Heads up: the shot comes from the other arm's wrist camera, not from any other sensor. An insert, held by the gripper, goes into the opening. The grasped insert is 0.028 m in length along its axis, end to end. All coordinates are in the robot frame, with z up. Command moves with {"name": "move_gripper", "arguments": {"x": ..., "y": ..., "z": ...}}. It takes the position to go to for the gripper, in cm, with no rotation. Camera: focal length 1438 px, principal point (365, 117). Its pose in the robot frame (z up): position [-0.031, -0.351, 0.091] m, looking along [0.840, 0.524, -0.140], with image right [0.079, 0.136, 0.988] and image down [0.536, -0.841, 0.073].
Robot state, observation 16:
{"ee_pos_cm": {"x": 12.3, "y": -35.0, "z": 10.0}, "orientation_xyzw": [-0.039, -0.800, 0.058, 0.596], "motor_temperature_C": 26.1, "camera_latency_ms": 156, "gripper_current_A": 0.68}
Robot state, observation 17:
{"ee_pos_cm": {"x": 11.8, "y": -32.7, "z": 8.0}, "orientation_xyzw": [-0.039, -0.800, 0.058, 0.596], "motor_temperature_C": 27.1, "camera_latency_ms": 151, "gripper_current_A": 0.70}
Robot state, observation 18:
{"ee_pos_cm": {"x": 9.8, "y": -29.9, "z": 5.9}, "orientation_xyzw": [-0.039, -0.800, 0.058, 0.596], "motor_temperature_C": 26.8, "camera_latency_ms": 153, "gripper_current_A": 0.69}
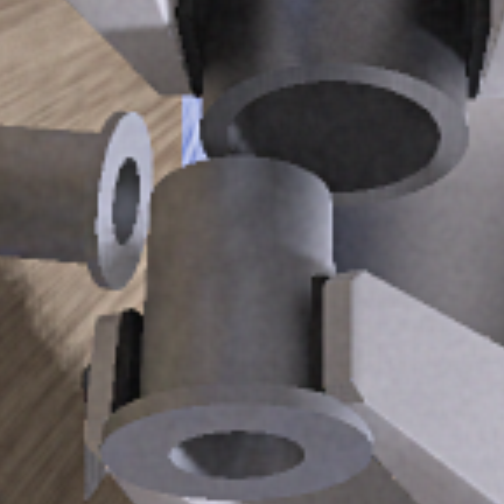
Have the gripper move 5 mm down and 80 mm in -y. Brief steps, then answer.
Now at {"x": 9.8, "y": -29.9, "z": 5.9}
Move by {"x": 0.0, "y": -8.0, "z": -0.5}
x: 9.8 + 0.0 = 9.8
y: -29.9 - 8.0 = -37.9
z: 5.9 - 0.5 = 5.4
Answer: {"name": "move_gripper", "arguments": {"x": 9.8, "y": -37.9, "z": 5.4}}
